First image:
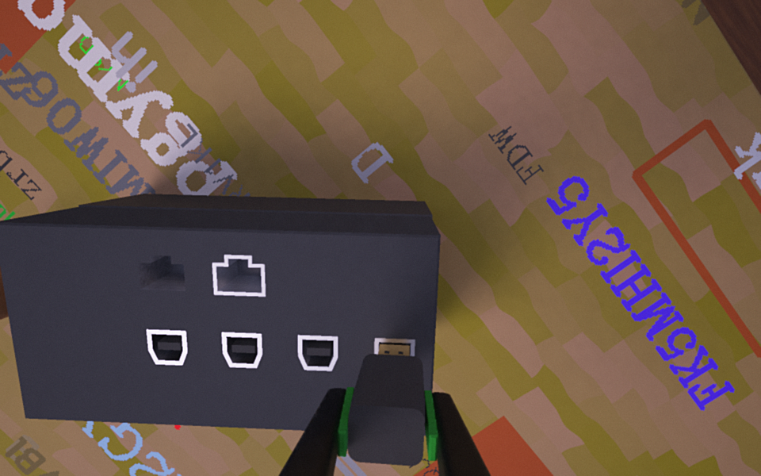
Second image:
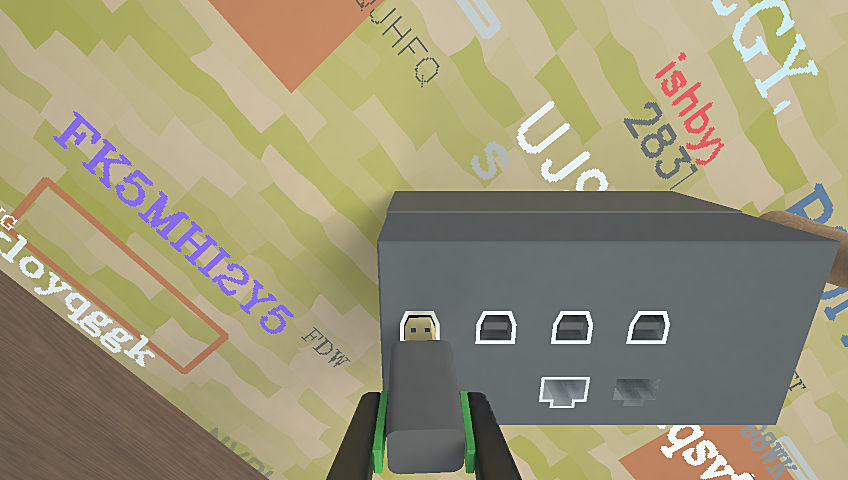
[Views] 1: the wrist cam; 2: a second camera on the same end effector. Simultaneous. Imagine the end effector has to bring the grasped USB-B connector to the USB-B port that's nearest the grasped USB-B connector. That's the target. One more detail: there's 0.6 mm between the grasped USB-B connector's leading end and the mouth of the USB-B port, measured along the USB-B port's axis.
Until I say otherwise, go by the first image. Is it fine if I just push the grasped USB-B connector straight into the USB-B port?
Not yet. Swing the grasped USB-B connector's tail end 2° to the right and 5° away from the viewer, pivoting on its tip. Then push it straight in.

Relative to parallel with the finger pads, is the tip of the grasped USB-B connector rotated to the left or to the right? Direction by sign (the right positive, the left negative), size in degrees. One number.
+2
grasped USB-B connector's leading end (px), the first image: [394, 357]
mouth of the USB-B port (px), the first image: [394, 356]
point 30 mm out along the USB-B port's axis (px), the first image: [393, 426]
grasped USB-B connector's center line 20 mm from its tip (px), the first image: [390, 392]
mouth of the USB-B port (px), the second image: [419, 327]
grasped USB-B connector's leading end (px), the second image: [419, 328]
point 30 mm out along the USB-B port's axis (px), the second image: [418, 408]
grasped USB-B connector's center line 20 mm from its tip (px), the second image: [422, 383]
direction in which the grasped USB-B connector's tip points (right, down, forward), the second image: [-0.04, -0.39, 0.92]
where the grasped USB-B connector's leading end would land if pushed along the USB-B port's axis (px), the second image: [419, 327]
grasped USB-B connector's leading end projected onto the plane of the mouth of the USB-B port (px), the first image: [394, 356]
